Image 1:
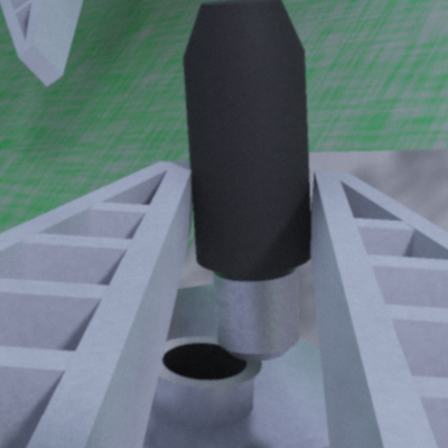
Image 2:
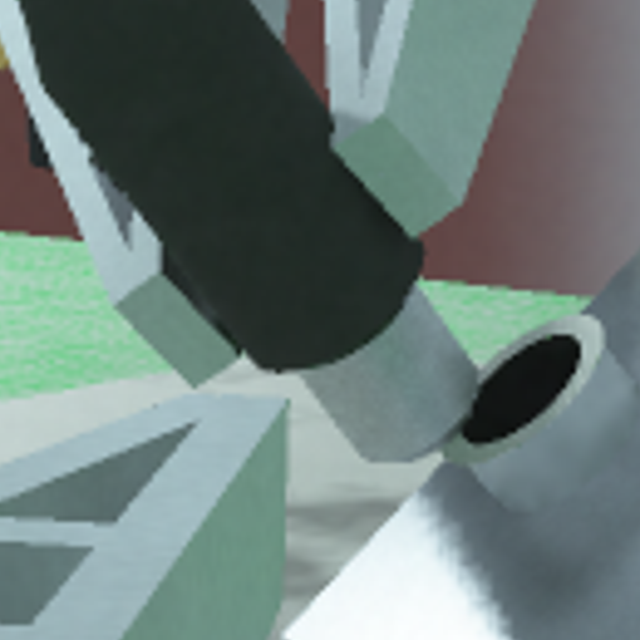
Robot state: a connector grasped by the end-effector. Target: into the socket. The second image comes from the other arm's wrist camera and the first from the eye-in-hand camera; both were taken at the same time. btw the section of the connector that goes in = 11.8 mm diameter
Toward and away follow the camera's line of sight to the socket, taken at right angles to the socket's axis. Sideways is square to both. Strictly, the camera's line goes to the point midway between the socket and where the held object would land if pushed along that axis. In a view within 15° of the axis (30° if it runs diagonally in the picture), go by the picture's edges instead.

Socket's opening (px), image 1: (204, 361)
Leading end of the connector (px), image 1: (259, 349)
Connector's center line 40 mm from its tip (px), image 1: (244, 71)
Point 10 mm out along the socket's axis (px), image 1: (207, 296)
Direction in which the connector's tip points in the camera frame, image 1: [0.06, 0.97, 0.23]
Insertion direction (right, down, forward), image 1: [-0.04, 0.96, 0.28]
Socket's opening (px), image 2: (520, 389)
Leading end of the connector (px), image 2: (429, 426)
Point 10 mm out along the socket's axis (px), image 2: (444, 303)
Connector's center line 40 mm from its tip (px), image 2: (148, 45)
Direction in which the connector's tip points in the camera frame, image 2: [0.52, 0.70, 0.50]
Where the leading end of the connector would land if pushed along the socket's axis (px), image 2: (445, 443)
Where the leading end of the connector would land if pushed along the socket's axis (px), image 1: (258, 362)
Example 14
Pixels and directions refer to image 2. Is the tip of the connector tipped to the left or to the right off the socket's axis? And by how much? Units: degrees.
Left, 5.1 degrees
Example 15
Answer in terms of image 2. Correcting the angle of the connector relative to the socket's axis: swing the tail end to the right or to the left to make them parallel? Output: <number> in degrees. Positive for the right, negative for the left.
-5.1
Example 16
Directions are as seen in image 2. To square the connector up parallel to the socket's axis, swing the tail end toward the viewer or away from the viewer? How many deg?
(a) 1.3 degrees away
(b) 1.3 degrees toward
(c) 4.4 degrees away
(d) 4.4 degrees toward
c
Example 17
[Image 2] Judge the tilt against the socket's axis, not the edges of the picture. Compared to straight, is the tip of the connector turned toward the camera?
No
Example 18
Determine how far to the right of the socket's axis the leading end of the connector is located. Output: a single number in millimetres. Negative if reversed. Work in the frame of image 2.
-7.5
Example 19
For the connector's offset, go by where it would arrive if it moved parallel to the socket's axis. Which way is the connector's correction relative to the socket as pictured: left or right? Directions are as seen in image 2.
Right
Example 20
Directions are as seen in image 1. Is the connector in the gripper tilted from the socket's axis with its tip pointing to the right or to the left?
Right
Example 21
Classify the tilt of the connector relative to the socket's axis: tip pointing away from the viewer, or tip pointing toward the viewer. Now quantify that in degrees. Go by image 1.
Toward, 2.6 degrees
